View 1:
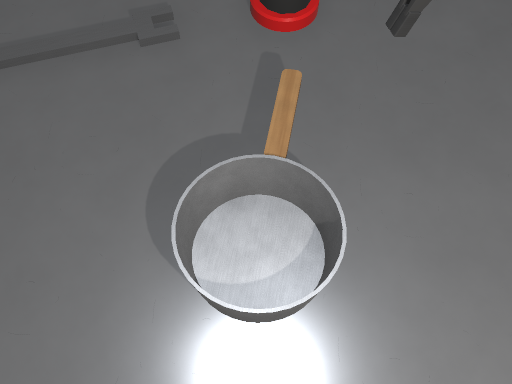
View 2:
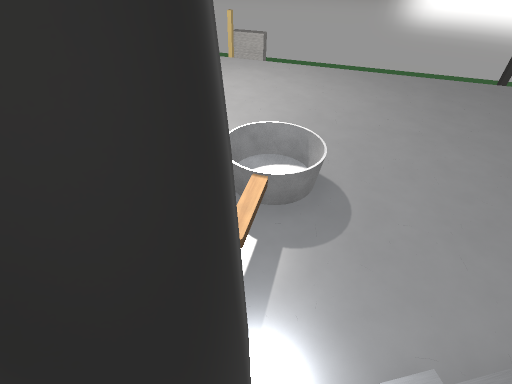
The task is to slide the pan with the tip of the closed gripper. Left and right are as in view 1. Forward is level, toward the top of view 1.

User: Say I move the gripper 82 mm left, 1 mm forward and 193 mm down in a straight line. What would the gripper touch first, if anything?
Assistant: The pan
